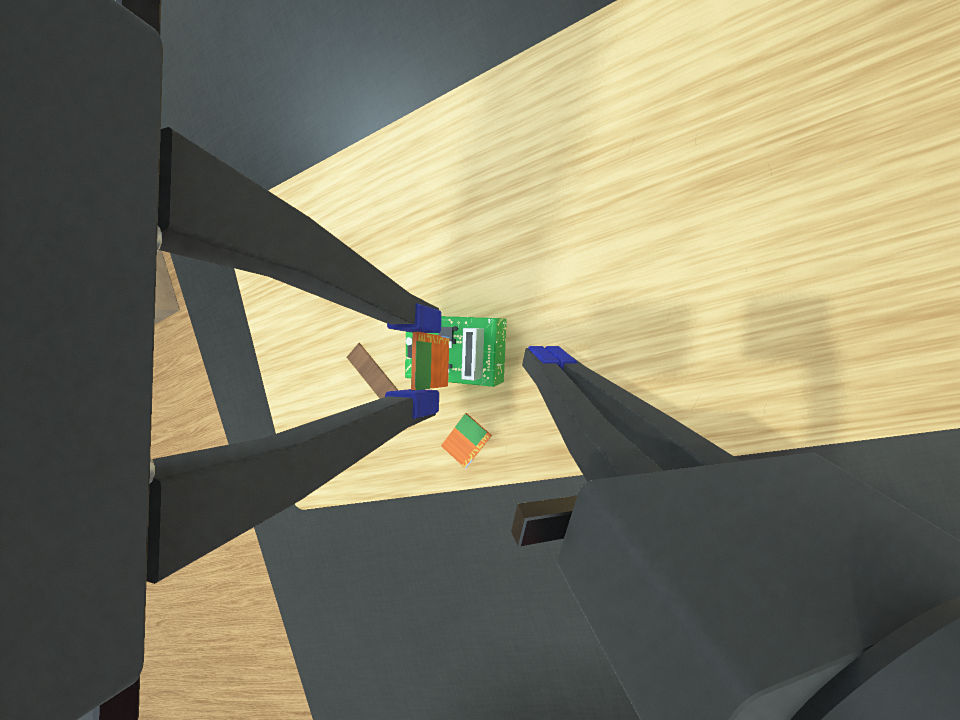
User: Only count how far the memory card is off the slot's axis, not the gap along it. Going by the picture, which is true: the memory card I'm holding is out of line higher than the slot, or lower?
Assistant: lower
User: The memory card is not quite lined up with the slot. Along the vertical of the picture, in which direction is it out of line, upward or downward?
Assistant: Downward
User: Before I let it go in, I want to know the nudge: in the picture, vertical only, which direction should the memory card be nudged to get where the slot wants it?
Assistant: Up
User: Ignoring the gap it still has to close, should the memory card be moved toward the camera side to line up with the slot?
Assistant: No
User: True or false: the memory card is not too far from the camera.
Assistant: True
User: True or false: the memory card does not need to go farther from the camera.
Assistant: False
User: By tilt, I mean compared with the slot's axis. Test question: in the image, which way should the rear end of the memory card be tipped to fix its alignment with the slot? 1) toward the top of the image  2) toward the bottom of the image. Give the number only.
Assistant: 2
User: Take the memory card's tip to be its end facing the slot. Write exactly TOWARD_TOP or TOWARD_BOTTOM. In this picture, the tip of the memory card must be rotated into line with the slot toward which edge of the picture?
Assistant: TOWARD_TOP
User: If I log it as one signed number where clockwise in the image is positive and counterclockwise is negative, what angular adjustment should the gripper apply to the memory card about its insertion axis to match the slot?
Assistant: 3°
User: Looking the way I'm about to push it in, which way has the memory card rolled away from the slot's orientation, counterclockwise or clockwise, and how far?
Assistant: Counterclockwise, 3°.
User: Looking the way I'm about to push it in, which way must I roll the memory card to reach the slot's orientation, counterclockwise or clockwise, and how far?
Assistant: Clockwise, 3°.
